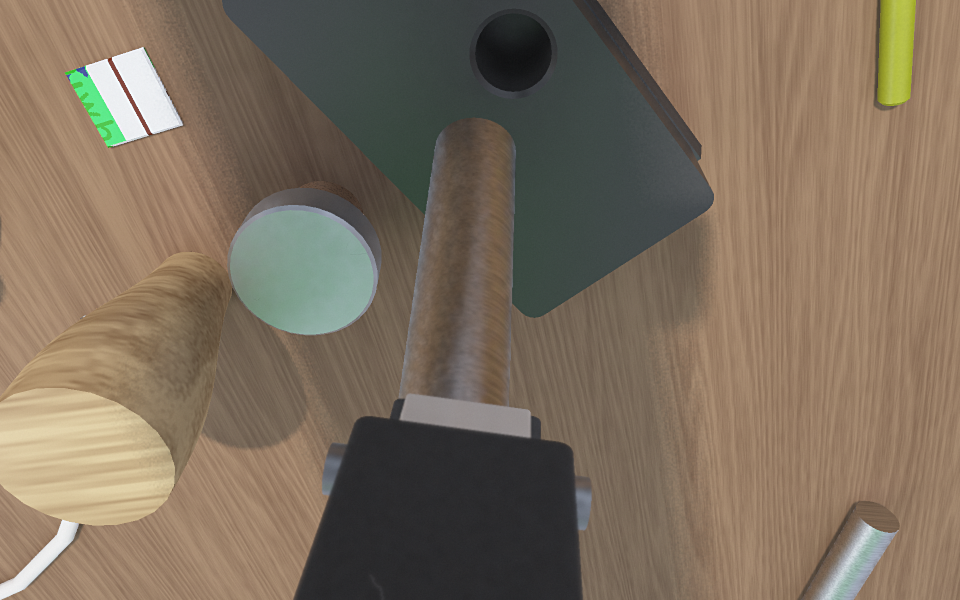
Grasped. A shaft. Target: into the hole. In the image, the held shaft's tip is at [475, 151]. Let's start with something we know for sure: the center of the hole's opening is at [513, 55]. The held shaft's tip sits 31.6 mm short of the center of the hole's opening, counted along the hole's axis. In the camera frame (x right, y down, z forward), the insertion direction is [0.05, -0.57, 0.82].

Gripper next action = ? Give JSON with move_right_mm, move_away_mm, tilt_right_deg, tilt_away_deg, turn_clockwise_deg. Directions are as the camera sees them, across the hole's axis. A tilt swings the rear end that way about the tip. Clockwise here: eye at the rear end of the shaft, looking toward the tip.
{"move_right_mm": 6.3, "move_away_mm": -11.4, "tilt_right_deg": -1, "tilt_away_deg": -15, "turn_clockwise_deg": 0}
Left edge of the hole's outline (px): [475, 51]
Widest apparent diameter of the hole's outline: 79 px
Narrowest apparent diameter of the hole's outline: 77 px
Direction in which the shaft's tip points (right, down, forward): [0.05, -0.77, 0.64]
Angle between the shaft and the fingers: 15.7 degrees
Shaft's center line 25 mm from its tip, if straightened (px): [467, 207]
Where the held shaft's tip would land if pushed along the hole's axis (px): [482, 100]
